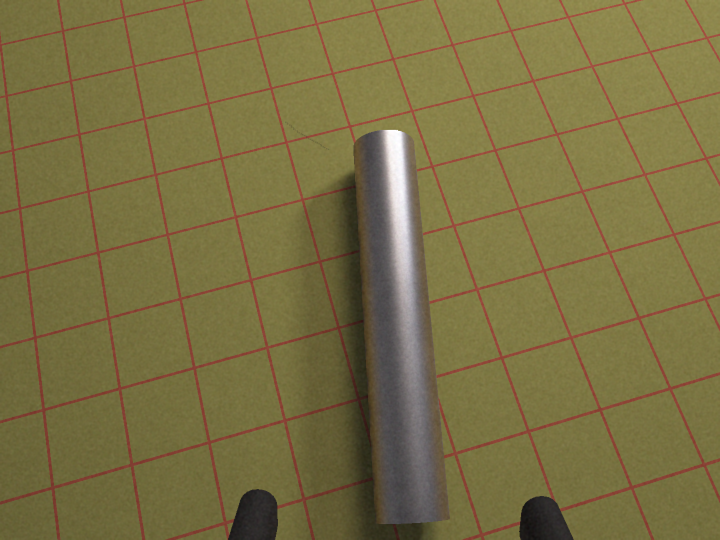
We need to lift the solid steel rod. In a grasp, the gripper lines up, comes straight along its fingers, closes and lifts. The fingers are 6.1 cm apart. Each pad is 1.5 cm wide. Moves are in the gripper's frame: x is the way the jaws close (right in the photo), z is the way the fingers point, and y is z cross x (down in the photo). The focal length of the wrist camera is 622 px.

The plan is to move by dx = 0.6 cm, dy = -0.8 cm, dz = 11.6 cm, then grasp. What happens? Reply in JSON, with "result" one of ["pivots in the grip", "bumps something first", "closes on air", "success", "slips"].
{"result": "slips"}

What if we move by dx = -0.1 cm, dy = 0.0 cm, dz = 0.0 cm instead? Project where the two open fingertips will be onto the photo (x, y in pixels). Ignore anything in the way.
[276, 511] and [516, 517]

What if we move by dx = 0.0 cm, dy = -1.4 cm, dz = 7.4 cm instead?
[306, 345] and [474, 349]
